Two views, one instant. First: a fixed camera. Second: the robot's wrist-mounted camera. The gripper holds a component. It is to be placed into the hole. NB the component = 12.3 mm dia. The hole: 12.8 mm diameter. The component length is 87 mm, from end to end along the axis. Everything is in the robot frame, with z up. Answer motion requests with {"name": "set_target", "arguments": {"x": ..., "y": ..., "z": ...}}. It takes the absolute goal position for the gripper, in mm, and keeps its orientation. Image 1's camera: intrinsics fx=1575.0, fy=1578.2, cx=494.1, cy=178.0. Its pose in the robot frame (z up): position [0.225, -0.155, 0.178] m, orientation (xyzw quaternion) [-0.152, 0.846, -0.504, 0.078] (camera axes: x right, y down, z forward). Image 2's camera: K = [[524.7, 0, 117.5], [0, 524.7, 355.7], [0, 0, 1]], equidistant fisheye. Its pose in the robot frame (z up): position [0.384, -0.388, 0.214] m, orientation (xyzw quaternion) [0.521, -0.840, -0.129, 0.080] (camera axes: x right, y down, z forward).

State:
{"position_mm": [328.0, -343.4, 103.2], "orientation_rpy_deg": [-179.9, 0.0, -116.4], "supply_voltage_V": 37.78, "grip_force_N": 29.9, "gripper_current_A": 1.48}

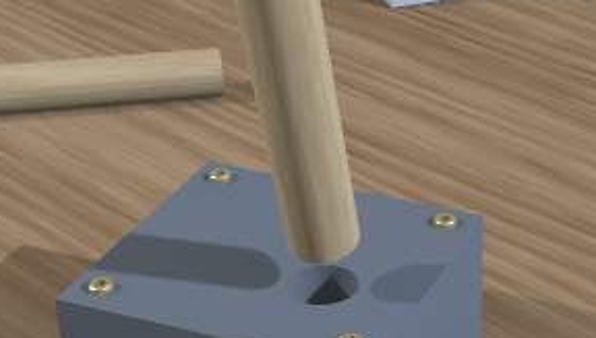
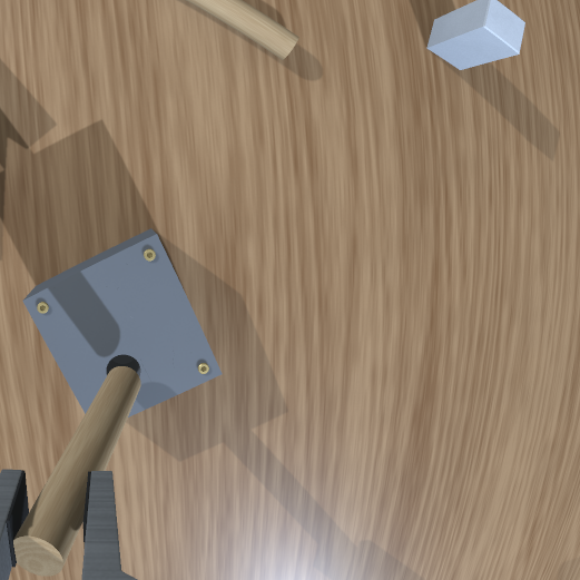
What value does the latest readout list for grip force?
29.9 N
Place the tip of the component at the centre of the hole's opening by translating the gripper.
{"name": "set_target", "arguments": {"x": 328.7, "y": -343.7, "z": 93.5}}
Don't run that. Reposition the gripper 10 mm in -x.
{"name": "set_target", "arguments": {"x": 318.0, "y": -343.4, "z": 103.2}}
